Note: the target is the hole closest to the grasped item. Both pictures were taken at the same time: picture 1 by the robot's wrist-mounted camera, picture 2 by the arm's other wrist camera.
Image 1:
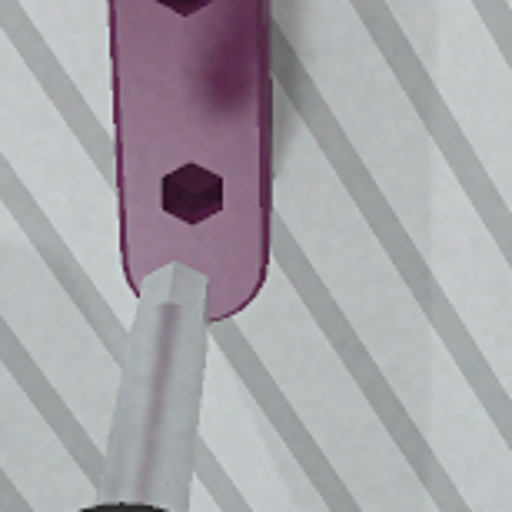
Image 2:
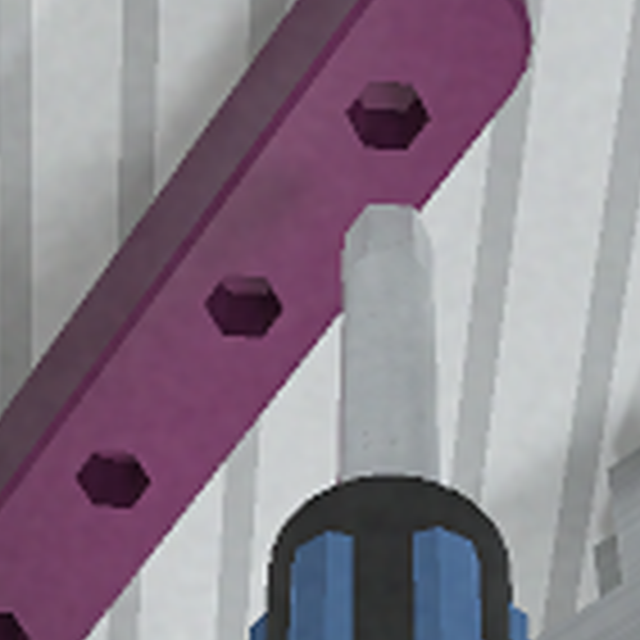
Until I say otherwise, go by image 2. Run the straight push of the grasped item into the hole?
Yes. It's lined up and straight, so slide it straight in.
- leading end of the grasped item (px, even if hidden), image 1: (176, 292)
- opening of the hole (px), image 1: (191, 193)
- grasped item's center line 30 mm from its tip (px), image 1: (151, 447)
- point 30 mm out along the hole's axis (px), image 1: (173, 313)
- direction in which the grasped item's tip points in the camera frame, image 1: [-0.02, -0.35, 0.94]
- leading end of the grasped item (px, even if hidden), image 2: (388, 236)
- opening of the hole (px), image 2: (387, 116)
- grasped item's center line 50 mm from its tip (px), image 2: (389, 563)
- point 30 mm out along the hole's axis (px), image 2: (387, 261)
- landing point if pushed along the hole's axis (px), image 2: (388, 116)
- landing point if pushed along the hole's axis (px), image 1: (191, 194)
